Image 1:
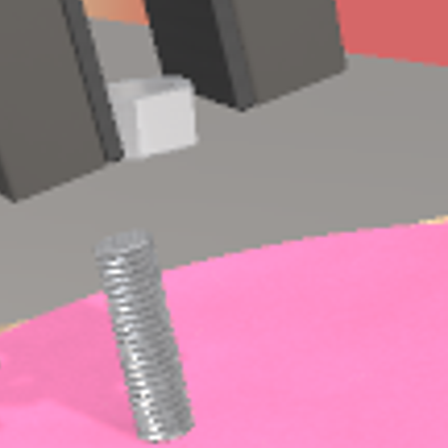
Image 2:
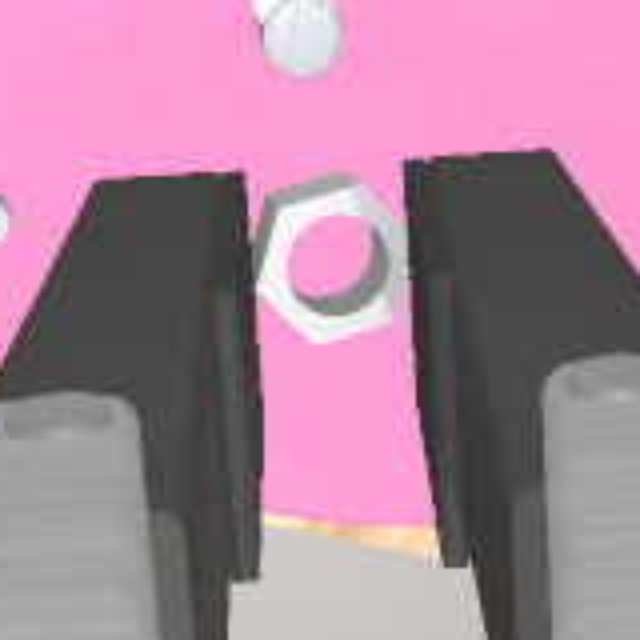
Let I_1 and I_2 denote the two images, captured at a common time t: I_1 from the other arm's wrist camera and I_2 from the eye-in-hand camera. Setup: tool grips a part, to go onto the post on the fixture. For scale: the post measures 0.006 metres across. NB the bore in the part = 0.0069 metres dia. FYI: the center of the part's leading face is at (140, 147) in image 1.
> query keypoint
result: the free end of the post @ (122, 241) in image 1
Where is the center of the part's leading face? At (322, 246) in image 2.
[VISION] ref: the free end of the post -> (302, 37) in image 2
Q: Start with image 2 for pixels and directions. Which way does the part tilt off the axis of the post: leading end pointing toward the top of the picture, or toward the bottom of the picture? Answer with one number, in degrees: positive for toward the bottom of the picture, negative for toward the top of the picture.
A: 1

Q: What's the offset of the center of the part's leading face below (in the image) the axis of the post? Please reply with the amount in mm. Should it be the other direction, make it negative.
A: 12.1

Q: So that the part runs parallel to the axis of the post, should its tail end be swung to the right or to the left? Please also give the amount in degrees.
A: left, 8°

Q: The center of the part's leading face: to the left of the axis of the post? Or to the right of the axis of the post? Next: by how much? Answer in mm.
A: right, 0.7 mm

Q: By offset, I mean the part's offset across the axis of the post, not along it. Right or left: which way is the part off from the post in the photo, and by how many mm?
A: Right, 0.7 mm
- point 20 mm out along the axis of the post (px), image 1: (75, 36)
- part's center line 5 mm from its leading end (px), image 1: (135, 90)
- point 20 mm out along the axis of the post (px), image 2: (320, 93)
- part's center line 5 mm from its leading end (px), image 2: (337, 265)
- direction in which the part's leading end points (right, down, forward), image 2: [-0.20, -0.27, 0.94]
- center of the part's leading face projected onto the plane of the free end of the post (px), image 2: (312, 205)
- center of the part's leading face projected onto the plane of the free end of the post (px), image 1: (167, 268)

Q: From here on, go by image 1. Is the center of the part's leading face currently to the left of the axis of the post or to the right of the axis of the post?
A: right

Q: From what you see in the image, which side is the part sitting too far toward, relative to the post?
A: The right
